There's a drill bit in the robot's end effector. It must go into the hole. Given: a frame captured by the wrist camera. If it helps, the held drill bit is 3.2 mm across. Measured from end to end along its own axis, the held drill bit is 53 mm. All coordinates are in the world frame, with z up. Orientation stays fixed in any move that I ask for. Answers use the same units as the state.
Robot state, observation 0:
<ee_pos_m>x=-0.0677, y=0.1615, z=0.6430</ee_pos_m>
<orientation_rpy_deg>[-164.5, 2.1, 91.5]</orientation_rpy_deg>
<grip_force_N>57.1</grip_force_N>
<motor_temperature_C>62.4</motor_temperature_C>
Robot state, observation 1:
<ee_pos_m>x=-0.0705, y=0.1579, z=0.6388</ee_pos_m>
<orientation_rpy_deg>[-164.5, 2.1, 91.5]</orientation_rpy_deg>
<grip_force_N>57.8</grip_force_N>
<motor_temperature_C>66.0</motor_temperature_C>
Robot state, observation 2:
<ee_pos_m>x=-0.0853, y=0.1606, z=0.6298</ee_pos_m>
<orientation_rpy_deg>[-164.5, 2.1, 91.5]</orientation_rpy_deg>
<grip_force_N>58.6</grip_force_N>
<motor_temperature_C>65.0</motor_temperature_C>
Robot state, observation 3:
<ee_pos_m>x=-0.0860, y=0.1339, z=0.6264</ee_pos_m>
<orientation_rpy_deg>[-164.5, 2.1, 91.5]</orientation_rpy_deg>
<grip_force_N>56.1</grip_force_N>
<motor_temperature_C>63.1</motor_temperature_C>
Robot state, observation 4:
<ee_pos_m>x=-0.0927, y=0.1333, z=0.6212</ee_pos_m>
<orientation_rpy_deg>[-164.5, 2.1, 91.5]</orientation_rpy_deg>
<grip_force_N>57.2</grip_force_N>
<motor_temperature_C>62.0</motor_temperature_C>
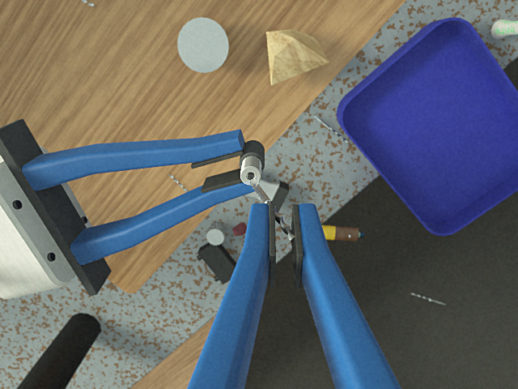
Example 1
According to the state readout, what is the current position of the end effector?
x=-0.0927, y=0.1333, z=0.6212
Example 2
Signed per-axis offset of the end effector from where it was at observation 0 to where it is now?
x=-0.0250, y=-0.0282, z=-0.0218
